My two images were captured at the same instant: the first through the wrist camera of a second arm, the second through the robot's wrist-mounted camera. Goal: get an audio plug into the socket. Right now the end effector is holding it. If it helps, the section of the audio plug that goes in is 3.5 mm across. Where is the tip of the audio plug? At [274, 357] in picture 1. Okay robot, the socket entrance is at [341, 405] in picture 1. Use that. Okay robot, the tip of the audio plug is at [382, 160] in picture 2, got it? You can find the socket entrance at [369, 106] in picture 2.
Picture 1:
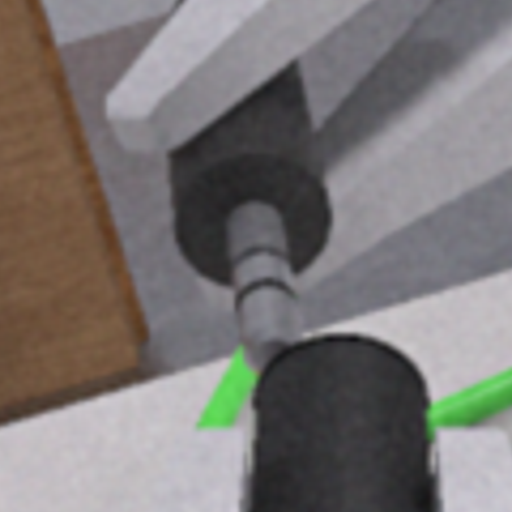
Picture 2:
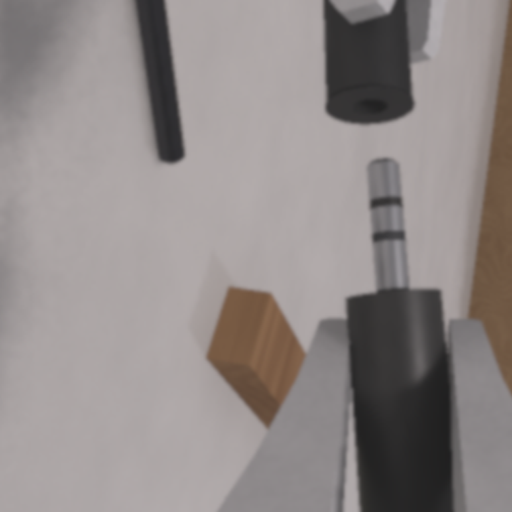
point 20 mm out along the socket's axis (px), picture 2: [379, 298]
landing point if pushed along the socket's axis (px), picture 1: [271, 413]

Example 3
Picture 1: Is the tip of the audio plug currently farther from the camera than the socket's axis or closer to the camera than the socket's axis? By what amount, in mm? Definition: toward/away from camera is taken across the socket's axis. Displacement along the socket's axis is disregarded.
farther, 0.6 mm

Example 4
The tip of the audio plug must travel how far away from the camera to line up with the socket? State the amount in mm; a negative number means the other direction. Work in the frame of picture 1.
-0.6
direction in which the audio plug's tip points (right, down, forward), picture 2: [-0.09, -0.96, 0.26]
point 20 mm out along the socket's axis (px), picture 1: [341, 198]

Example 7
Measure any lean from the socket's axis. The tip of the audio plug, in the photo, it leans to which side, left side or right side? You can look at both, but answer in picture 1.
right

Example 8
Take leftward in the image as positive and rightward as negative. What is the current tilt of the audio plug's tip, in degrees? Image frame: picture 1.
-7°
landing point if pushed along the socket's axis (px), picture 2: [380, 119]
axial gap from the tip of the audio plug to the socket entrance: 4.7 mm
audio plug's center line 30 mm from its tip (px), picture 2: [406, 461]

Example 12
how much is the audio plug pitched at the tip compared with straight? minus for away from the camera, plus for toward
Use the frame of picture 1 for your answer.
+2°

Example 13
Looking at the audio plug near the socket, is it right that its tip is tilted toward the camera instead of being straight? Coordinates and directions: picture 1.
Yes
